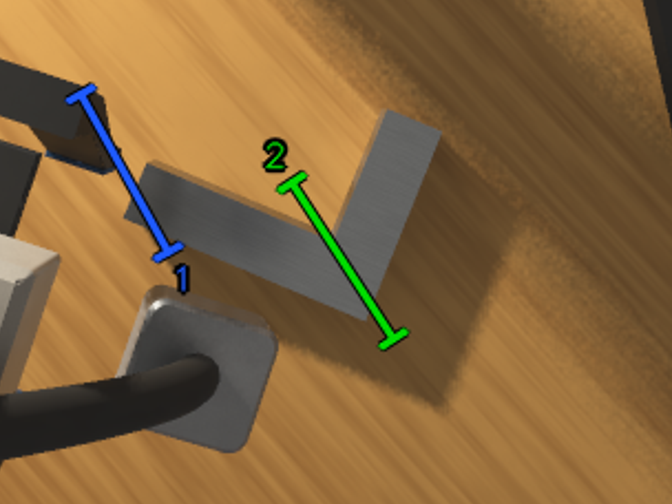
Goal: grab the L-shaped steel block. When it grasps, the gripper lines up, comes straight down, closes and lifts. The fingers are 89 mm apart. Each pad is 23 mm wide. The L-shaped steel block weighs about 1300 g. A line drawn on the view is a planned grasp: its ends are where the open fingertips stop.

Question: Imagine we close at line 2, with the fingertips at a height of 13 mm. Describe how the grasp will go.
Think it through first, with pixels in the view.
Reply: Open fingertips: (291, 182) and (393, 339)
Way in: clear.
The fingers overlap it by 18 mm from their tips.
Width at the pads: 56 mm
Once gripped, the pads press on it about 20° from head-on.
Weight: about 1300 g
Center of mass: (302, 218), 28 mm horizontally from the middle of where it's gripped
The pads can hold that.
Answer: It's held firmly, and lifts cleanly.
